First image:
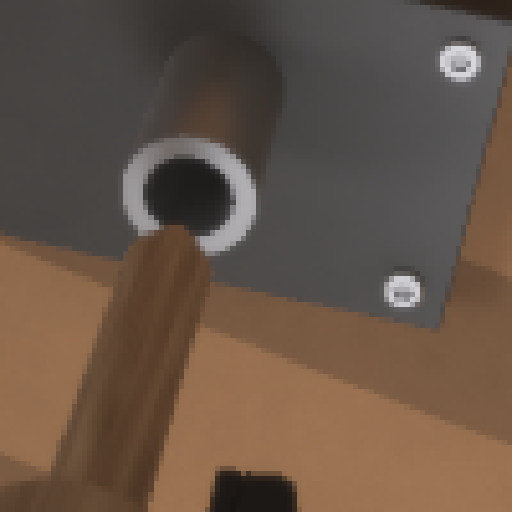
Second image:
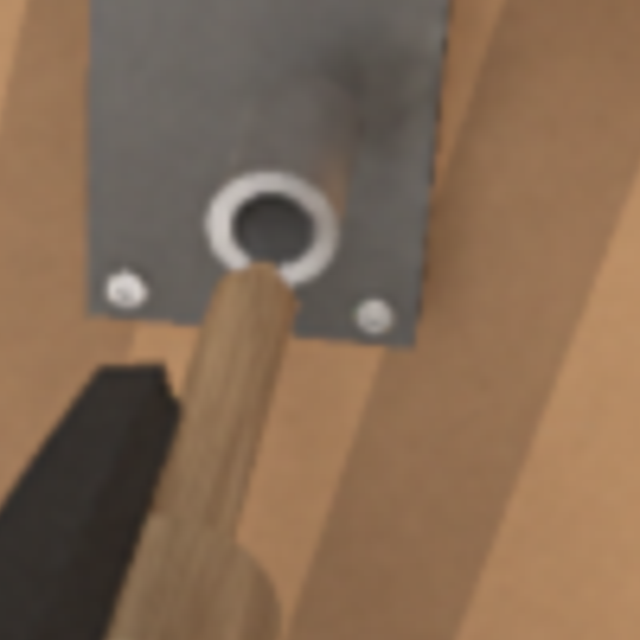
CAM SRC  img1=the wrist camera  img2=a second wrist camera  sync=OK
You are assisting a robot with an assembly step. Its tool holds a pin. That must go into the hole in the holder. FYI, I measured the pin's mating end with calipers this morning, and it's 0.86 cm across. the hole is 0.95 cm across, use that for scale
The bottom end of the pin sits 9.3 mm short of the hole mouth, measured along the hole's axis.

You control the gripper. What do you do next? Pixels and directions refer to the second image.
It's lined up and straight, so slide it straight in.
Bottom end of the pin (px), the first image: (176, 241)
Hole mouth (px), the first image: (188, 197)
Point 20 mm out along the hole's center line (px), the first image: (155, 302)
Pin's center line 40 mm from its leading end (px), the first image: (98, 489)
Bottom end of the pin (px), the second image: (262, 276)
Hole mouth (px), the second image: (273, 230)
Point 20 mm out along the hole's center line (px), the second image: (240, 331)
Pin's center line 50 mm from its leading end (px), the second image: (162, 600)
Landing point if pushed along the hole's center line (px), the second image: (276, 231)
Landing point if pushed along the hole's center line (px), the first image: (190, 194)
